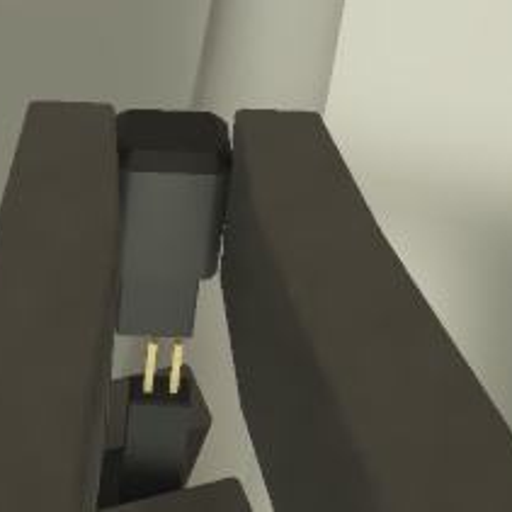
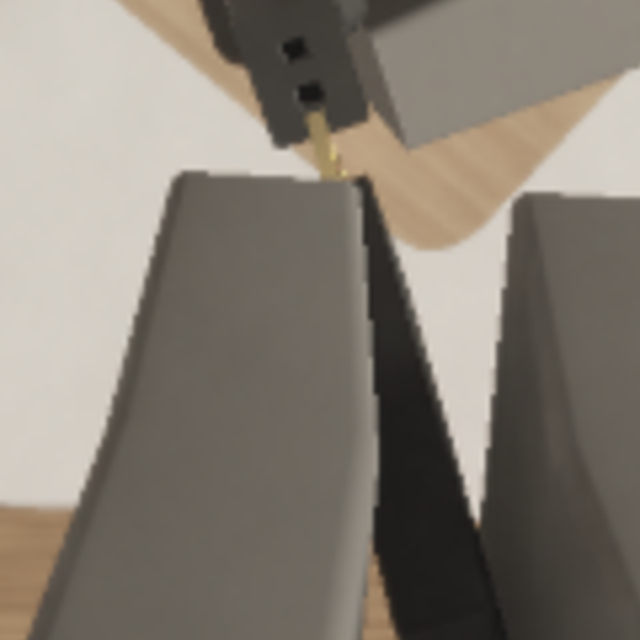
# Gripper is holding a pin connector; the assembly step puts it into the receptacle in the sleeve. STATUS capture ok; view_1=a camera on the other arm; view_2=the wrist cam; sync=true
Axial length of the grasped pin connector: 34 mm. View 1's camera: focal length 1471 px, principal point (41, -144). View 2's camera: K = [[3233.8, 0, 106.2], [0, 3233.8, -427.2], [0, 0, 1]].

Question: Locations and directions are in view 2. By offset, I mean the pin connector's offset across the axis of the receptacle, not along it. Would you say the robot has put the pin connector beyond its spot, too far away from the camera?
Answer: Yes

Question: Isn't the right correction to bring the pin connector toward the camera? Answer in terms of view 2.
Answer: Yes
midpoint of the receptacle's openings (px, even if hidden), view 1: (152, 316)
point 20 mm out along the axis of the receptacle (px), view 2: (380, 337)

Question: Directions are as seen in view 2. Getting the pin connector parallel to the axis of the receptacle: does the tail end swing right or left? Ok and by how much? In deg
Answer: 1 degree right
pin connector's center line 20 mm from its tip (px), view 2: (397, 424)
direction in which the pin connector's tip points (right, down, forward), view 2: [-0.09, -0.40, 0.91]
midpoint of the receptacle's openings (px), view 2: (302, 73)
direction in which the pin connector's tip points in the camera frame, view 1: [0.03, -0.83, -0.55]
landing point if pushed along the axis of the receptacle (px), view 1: (168, 316)
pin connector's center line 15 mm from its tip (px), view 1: (154, 436)
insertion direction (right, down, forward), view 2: [-0.10, -0.40, 0.91]
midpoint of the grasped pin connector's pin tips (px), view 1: (165, 341)
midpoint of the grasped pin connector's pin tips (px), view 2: (323, 141)
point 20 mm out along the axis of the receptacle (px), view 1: (139, 447)

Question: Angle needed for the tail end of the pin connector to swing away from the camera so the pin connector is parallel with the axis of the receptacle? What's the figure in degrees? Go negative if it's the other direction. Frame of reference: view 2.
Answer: 0

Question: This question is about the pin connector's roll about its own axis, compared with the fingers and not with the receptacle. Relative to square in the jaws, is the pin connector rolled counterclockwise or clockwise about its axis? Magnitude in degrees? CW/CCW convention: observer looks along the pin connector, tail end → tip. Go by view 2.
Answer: 21 degrees counterclockwise
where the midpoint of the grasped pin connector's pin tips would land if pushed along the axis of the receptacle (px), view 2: (311, 99)
